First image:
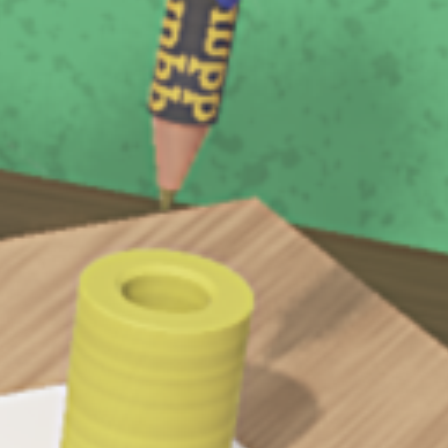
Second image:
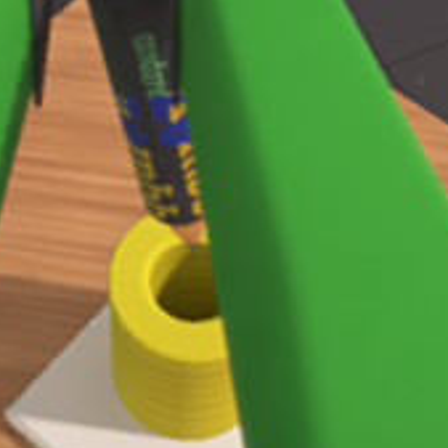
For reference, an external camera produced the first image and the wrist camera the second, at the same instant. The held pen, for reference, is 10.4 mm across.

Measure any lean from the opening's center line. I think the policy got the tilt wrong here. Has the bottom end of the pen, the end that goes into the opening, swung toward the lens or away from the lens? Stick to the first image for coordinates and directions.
toward
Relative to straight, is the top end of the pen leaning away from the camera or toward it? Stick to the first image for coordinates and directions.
It leans 8 degrees away from the camera.
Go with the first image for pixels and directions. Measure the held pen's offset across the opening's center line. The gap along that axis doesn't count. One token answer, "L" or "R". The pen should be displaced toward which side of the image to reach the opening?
R
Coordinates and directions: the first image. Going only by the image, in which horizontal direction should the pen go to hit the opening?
Rightward
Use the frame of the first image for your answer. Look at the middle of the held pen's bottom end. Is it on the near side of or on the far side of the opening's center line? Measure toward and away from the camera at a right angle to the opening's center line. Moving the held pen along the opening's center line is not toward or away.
far side
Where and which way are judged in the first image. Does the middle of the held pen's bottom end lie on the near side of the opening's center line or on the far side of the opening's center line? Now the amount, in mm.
1 mm to the far side
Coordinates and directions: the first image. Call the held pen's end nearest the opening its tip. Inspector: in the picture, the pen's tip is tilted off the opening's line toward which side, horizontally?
Left
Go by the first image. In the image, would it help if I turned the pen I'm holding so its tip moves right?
Yes
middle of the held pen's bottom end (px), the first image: [165, 209]
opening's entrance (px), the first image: [166, 288]
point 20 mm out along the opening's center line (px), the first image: [183, 169]
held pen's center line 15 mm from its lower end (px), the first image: [182, 114]
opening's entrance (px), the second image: [193, 278]
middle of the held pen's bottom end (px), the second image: [194, 247]
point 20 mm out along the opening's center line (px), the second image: [196, 209]
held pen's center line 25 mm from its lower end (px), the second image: [170, 151]
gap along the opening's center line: 13 mm
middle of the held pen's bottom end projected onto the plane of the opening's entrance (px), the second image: [191, 289]
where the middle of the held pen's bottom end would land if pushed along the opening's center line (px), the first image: [154, 284]
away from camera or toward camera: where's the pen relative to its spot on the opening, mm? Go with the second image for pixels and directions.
toward camera, 2 mm
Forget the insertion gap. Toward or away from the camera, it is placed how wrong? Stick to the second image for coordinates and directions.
Too much toward the camera
